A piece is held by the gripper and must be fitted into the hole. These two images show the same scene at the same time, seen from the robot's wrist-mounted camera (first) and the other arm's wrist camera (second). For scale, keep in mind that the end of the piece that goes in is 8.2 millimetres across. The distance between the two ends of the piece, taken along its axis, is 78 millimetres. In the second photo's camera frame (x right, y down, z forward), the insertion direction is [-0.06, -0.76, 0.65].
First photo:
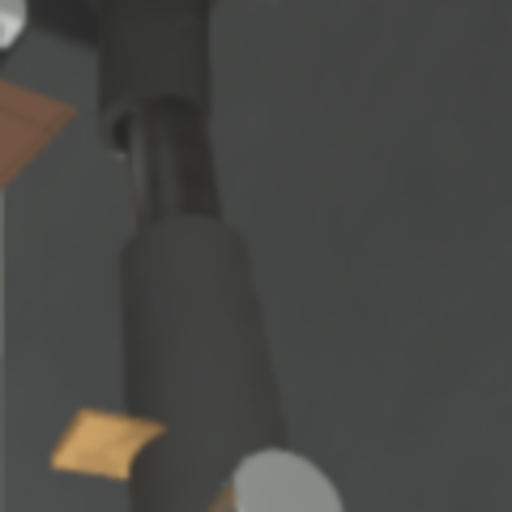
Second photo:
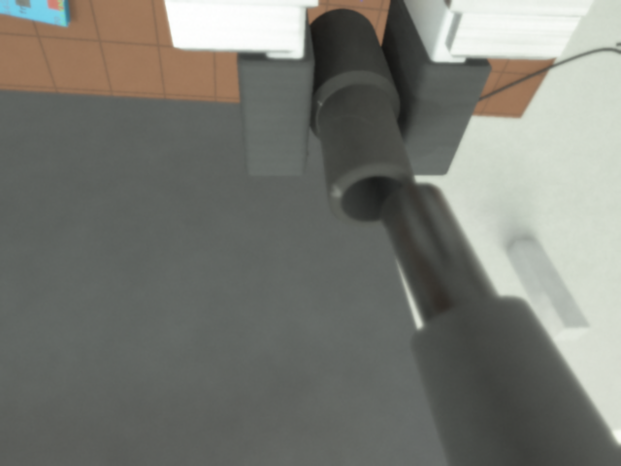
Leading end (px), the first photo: (166, 124)
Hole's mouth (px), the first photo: (154, 134)
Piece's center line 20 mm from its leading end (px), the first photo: (187, 284)
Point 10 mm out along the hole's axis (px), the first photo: (155, 216)
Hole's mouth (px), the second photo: (373, 200)
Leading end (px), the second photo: (410, 205)
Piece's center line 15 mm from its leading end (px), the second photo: (460, 310)
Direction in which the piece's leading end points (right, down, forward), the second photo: [-0.19, -0.76, 0.62]
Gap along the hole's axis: 2.2 mm
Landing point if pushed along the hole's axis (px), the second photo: (407, 192)
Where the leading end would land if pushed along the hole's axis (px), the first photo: (166, 106)
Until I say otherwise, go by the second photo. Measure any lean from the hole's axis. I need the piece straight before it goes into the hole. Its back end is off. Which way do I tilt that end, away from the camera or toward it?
Toward the camera.
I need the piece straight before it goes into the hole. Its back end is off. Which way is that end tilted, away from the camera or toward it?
Away from the camera.
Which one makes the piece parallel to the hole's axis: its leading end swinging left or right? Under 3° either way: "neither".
Right
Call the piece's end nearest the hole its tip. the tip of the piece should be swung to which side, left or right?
right
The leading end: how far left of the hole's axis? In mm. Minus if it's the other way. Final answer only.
-4.4
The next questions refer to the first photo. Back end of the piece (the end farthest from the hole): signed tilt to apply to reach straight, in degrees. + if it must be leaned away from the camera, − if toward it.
6°
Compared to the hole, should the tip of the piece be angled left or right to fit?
Right.
